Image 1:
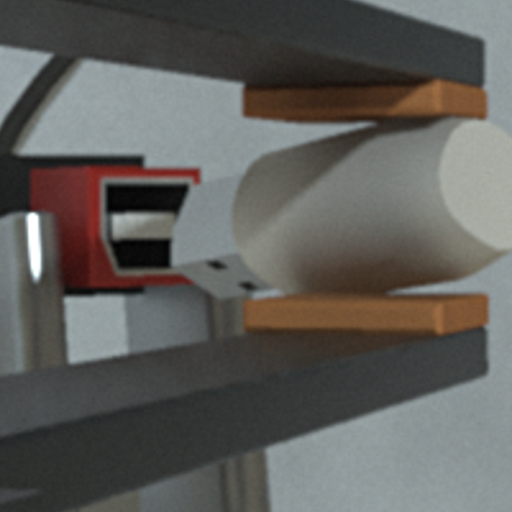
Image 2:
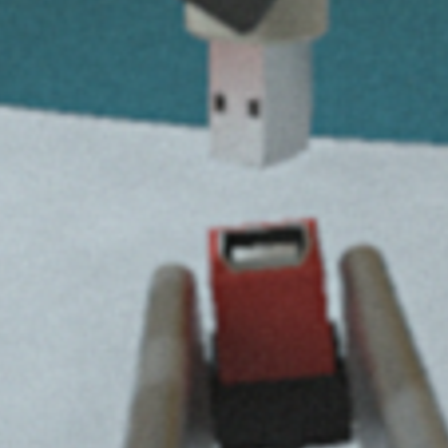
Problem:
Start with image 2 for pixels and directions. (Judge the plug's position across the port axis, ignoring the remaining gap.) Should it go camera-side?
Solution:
No.
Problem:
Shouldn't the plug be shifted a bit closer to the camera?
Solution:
No
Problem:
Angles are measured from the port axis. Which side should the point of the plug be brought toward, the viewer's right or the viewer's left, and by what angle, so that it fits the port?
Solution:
The viewer's right, 6°
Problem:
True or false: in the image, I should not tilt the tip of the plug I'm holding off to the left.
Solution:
True
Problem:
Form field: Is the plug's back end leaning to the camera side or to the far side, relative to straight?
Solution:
The back end leans 8° to the far side.
